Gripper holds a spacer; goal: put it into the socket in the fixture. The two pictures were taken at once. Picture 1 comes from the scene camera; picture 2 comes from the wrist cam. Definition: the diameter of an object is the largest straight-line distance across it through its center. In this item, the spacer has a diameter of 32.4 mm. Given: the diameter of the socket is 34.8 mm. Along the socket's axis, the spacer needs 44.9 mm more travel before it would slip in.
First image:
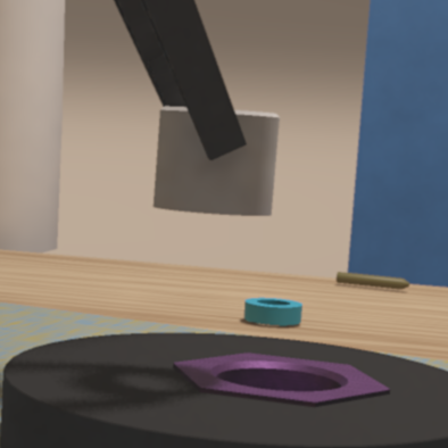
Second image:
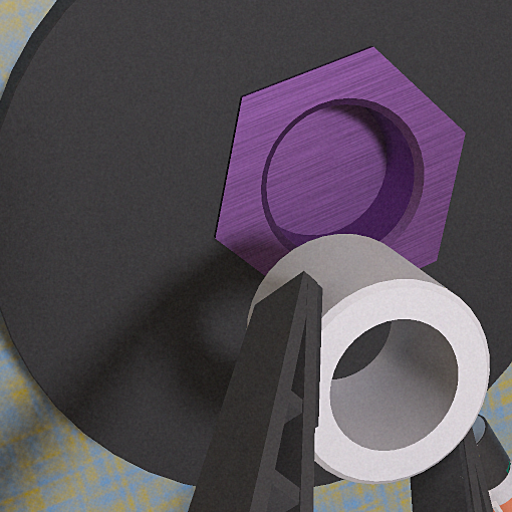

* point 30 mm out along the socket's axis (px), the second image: [398, 222]
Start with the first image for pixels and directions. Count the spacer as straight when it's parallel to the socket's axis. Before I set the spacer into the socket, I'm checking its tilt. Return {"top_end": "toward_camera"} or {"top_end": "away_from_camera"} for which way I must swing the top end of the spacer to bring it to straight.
{"top_end": "toward_camera"}
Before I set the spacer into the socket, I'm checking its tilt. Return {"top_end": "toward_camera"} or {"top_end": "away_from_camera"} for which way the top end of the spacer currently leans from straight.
{"top_end": "away_from_camera"}
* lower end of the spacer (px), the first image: [212, 210]
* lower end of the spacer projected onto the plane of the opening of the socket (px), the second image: [267, 245]
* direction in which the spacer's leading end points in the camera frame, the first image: [-0.06, 0.99, 0.13]
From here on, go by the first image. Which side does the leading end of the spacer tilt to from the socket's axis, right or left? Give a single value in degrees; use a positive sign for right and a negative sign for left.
-0.6
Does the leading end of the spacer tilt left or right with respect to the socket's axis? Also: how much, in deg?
0.6 degrees left
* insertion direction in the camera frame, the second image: [-0.35, -0.21, 0.91]
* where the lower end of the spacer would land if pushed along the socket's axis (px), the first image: [201, 370]
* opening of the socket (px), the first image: [278, 375]
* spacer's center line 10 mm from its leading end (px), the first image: [214, 174]
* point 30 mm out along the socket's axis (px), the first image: [287, 269]
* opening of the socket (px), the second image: [345, 183]
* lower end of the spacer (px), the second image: [336, 323]
